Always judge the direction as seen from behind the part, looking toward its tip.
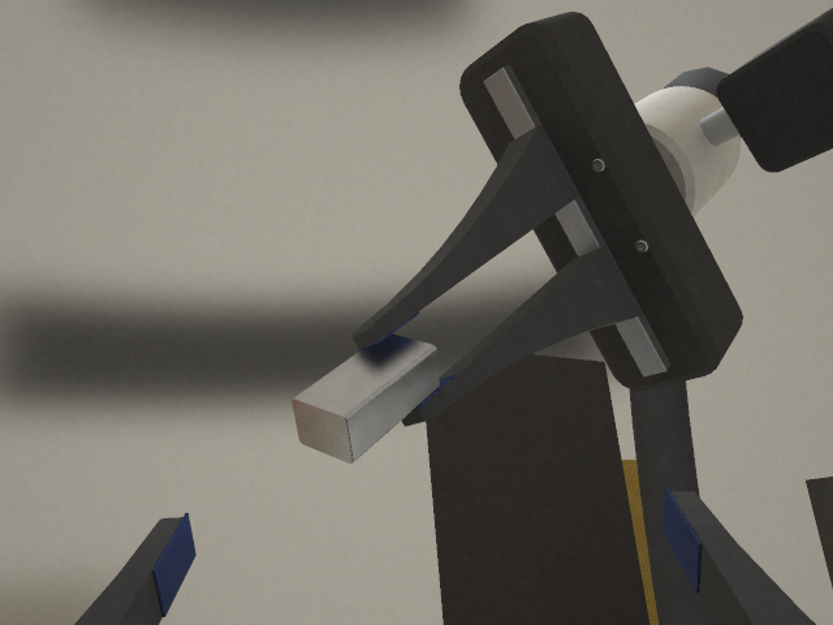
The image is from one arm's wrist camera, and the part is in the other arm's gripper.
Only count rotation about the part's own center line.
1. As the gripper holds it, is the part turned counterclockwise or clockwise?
counterclockwise
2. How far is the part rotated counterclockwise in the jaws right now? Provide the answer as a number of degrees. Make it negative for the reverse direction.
31
